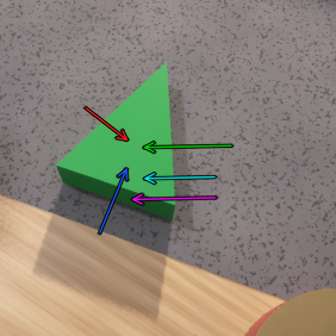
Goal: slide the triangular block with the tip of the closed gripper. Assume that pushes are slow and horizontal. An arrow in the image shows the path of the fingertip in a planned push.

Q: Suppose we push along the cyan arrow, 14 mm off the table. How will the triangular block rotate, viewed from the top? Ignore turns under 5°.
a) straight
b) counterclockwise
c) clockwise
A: c
